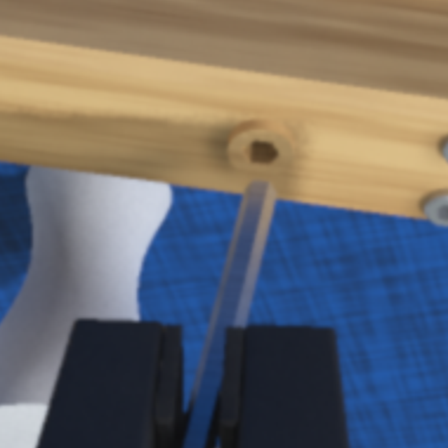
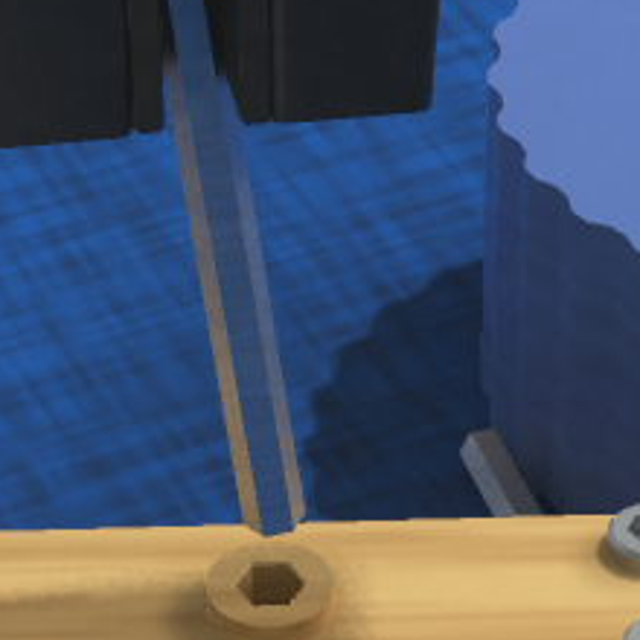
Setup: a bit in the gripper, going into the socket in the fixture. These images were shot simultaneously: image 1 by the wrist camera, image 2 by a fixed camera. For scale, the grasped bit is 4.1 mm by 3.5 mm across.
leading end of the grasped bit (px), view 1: (261, 190)
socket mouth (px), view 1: (260, 153)
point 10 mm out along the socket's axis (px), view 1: (256, 211)
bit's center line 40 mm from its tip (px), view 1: (199, 436)
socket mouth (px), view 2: (269, 583)
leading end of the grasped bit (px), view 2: (275, 521)
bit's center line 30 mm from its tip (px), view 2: (206, 126)
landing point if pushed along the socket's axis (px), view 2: (276, 588)
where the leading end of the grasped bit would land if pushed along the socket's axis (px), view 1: (263, 156)
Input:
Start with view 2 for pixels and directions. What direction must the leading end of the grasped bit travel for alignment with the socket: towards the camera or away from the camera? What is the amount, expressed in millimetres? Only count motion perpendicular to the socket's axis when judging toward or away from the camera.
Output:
away, 1 mm
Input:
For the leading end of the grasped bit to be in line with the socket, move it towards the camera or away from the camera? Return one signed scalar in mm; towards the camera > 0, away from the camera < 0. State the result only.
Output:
-1
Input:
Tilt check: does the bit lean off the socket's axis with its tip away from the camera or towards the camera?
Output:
towards
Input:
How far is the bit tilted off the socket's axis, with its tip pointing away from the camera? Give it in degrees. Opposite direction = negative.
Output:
-4.8
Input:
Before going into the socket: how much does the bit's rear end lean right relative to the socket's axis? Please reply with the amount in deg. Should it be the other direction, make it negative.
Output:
-7.0
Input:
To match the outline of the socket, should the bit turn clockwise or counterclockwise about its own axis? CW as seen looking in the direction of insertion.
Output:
clockwise
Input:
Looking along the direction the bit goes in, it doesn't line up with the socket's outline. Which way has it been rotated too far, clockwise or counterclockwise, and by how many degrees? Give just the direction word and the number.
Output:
counterclockwise 7.4
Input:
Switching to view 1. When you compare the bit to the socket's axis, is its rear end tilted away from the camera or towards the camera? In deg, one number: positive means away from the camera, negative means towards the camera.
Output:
-5.5
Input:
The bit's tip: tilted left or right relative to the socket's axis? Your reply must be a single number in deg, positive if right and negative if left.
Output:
6.5
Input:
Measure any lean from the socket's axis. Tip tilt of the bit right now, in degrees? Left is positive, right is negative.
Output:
-6.5°
